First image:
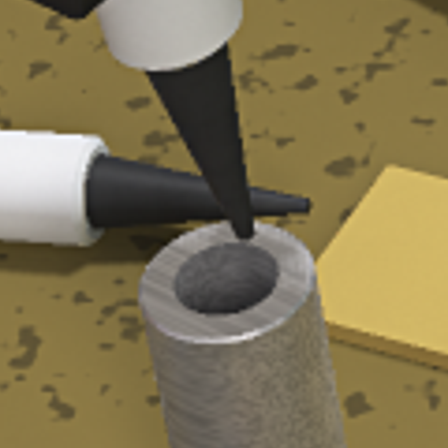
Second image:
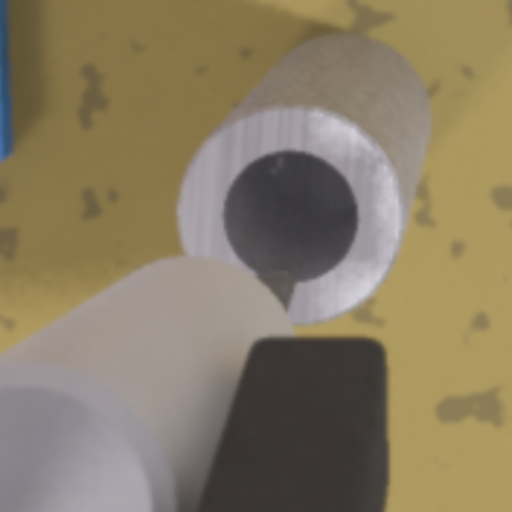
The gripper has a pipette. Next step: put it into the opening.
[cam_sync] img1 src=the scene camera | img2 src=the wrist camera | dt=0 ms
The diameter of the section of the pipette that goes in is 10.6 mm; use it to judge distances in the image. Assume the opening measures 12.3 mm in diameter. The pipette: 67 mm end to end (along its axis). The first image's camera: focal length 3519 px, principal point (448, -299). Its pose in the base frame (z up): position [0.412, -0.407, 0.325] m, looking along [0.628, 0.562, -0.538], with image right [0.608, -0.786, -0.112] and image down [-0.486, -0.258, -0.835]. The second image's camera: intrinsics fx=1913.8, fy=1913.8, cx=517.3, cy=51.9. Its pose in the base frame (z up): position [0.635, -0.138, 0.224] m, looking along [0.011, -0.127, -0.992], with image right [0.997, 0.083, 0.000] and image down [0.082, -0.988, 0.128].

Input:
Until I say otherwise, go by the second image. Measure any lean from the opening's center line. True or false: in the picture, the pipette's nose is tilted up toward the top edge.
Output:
False
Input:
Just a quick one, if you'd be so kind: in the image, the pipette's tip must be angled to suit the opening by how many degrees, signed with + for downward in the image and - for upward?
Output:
-4°
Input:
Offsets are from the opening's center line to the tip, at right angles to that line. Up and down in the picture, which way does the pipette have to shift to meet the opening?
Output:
Up
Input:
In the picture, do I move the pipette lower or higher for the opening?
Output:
Move it higher in the picture.
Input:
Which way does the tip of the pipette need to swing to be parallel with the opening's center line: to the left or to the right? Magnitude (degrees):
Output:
4° left
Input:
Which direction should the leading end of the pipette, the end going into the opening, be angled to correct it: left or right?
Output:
left
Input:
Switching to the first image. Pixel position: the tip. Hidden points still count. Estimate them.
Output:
(246, 234)
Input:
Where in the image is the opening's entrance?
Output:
(226, 278)
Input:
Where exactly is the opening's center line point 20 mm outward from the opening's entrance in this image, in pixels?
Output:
(200, 145)
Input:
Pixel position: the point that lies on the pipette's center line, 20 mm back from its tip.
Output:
(201, 103)
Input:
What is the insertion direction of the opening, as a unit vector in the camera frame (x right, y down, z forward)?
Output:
[0.11, 0.84, 0.54]
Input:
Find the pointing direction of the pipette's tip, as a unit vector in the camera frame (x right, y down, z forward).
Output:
[0.21, 0.81, 0.55]
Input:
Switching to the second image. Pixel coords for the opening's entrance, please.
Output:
(290, 216)
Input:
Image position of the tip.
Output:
(283, 283)
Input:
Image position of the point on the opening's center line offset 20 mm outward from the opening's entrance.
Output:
(261, 270)
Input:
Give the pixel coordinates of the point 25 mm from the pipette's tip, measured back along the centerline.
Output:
(215, 343)
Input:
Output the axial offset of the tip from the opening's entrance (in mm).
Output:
8
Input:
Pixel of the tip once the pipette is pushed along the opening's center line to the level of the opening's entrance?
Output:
(294, 261)
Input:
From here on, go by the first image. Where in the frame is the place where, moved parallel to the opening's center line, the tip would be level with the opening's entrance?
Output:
(256, 288)
